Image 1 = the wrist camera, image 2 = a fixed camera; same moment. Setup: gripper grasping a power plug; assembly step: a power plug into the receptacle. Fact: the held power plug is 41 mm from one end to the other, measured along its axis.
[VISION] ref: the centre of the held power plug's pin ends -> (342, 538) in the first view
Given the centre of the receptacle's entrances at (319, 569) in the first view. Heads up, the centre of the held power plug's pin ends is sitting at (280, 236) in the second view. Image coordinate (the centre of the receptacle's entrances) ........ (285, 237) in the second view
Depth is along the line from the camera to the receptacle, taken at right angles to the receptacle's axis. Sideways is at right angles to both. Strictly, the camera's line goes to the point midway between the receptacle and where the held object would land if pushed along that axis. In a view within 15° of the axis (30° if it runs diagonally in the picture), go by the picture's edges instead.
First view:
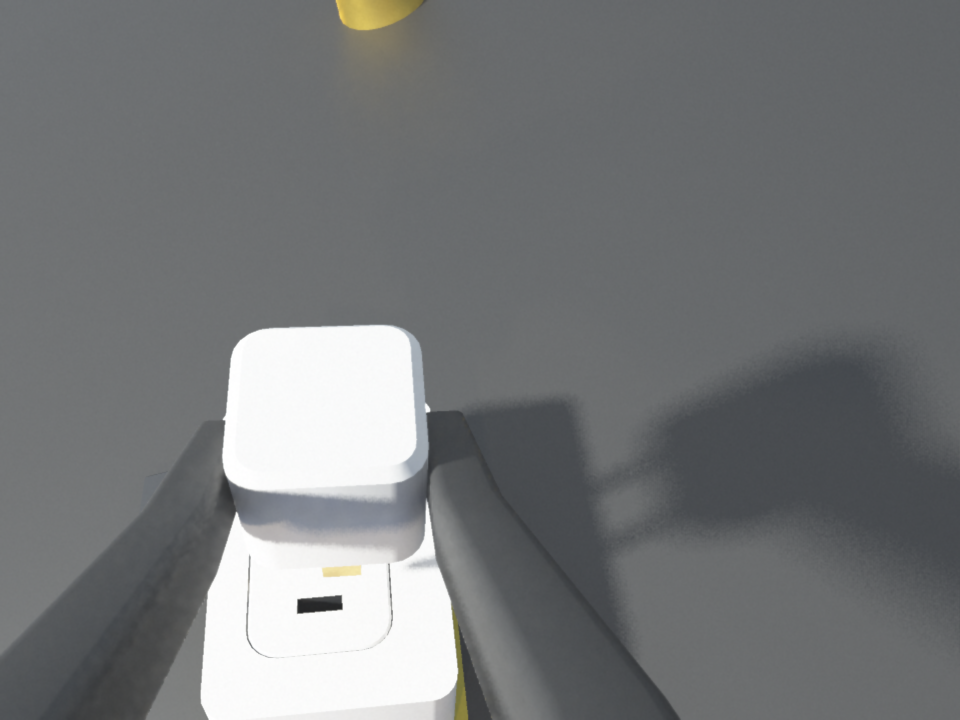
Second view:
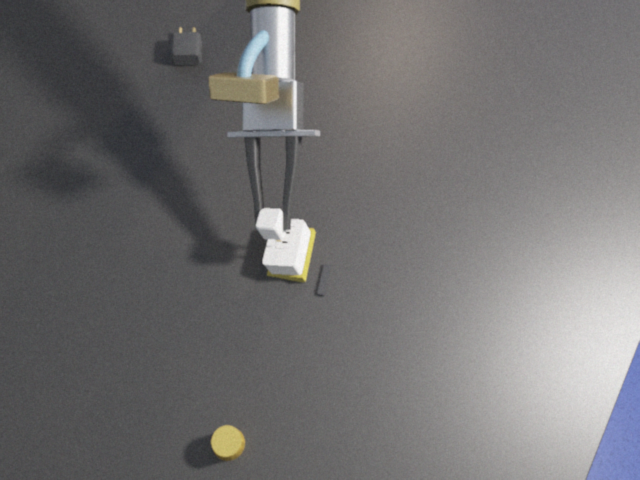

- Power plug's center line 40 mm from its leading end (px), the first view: (327, 398)
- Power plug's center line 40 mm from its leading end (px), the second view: (268, 218)
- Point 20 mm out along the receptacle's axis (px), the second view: (280, 229)
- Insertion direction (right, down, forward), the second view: [0.26, 0.47, 0.84]
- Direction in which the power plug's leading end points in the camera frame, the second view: [0.28, 0.49, 0.83]
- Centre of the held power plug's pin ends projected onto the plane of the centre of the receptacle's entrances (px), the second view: (282, 239)
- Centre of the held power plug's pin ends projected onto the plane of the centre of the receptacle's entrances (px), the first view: (344, 555)
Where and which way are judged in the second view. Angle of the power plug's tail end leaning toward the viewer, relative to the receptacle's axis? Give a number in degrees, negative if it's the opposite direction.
-1
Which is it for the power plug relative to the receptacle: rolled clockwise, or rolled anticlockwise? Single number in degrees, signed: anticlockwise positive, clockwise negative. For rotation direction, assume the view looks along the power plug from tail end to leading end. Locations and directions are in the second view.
-1
